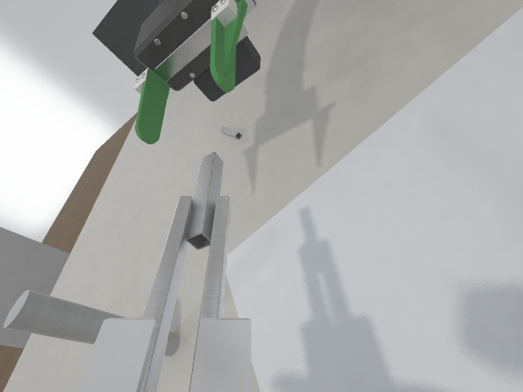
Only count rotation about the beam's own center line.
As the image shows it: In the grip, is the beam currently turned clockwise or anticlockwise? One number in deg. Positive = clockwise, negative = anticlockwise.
-30
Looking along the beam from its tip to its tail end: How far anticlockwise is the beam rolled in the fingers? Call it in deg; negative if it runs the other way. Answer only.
-30
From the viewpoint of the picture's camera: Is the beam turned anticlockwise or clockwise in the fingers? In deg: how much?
Anticlockwise, 30°
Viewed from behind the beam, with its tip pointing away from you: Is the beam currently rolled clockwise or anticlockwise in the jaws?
Anticlockwise
